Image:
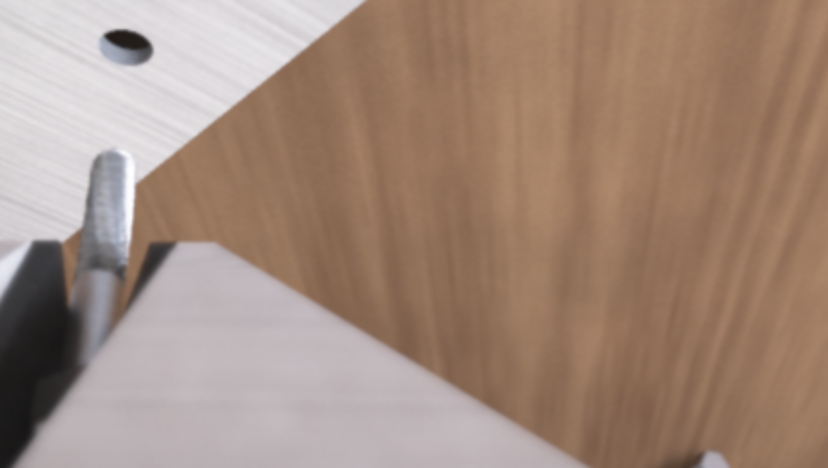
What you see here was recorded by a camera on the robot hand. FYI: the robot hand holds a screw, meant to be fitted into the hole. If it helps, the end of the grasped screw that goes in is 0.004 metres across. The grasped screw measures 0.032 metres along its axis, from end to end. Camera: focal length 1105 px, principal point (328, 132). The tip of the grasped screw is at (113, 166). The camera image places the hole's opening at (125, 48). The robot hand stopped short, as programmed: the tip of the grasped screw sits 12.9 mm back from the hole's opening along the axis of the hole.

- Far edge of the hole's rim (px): (122, 65)
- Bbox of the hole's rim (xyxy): [98, 29, 153, 66]
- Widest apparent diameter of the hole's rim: 56 px
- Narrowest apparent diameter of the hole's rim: 36 px
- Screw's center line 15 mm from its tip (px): (100, 274)
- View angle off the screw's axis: 34.1°
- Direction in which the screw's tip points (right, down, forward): [-0.09, -0.53, 0.84]
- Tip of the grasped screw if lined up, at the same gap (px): (105, 157)
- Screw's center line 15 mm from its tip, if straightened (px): (87, 316)
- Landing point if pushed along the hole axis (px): (133, 57)
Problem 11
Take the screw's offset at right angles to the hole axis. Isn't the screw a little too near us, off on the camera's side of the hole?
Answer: No
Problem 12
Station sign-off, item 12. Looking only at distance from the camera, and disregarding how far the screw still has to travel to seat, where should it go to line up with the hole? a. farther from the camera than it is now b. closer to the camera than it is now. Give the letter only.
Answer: b
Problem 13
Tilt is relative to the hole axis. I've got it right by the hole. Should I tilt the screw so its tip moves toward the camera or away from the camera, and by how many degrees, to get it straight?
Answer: Tip toward the camera, 20.8°
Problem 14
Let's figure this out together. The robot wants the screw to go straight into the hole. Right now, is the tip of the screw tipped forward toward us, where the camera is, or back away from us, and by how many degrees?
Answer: Back away from us, 20.8 degrees.
